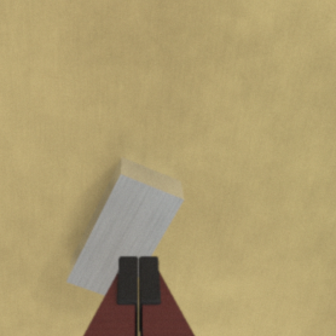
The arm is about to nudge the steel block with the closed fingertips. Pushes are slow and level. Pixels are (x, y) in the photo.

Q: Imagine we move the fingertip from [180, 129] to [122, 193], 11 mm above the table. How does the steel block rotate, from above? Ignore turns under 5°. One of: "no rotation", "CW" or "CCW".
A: CCW
